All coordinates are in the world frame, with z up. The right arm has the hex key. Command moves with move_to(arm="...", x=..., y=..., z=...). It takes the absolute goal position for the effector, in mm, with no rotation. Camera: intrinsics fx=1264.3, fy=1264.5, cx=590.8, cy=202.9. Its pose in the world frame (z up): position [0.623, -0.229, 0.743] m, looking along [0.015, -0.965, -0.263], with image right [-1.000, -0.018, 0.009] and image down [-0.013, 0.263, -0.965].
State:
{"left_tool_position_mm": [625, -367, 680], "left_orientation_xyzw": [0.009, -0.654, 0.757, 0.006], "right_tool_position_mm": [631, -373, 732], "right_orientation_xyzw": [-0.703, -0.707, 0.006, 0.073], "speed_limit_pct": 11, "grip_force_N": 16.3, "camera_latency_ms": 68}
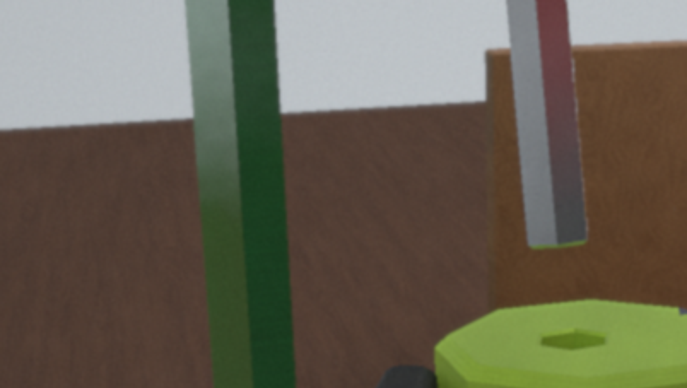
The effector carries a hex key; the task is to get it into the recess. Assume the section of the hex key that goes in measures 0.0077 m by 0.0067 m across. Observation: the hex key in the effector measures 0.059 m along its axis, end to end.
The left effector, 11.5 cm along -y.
move_to(arm="left", x=625, y=-482, z=680)
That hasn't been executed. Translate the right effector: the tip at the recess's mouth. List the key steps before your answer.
Now at [631, -373, 732]
Move by [-2, 2, -11]
x: 631 - 2 = 629
y: -373 + 2 = -371
z: 732 - 11 = 721
=> move_to(arm="right", x=629, y=-371, z=721)
